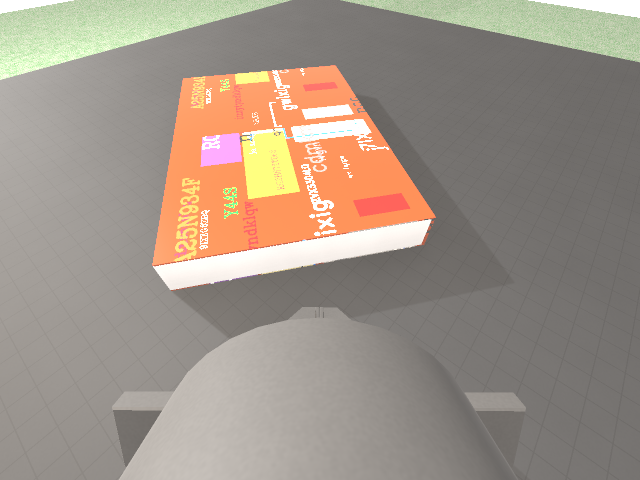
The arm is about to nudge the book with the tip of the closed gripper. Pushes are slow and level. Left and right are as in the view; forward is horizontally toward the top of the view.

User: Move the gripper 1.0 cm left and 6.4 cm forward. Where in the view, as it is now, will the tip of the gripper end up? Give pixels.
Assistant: [302, 214]

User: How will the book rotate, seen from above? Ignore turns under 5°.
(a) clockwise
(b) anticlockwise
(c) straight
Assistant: c
